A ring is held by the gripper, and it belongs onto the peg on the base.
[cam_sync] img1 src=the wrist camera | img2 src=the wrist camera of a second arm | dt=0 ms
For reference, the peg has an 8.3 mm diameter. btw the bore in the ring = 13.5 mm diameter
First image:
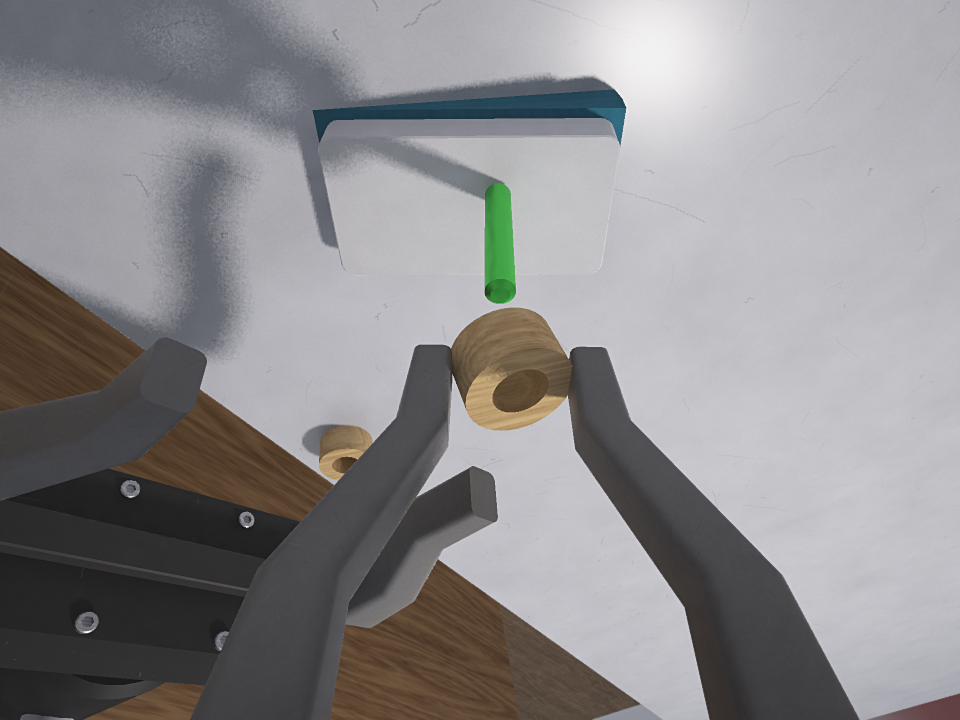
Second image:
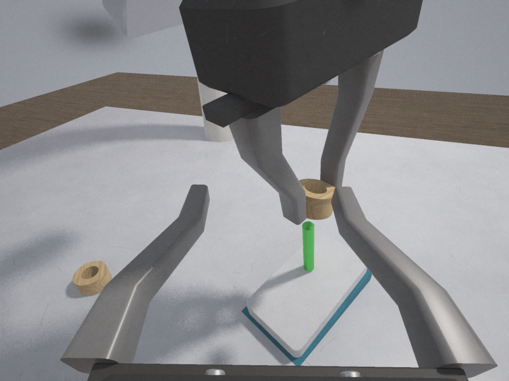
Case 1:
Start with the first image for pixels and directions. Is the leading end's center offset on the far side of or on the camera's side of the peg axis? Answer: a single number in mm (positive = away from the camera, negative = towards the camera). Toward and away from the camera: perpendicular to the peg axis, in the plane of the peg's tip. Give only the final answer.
2.9
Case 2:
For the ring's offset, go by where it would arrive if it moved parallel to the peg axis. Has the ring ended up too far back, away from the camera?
Yes
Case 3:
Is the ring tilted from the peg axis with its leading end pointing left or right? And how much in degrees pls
Left, 17°
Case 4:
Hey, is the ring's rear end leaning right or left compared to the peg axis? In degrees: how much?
Right, 17°
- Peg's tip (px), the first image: (500, 295)
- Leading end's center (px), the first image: (500, 349)
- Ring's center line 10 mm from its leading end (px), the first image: (514, 378)
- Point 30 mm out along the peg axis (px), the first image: (502, 379)
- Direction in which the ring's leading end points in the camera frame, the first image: [-0.29, -0.66, 0.69]
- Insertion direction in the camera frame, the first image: [0.01, -0.70, 0.72]
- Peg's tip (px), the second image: (308, 224)
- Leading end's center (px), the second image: (311, 208)
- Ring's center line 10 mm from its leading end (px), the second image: (314, 194)
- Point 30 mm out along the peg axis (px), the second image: (307, 191)
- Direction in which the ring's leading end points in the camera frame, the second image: [-0.08, 0.87, 0.49]
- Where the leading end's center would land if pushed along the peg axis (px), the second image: (311, 226)
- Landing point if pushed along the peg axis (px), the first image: (499, 304)
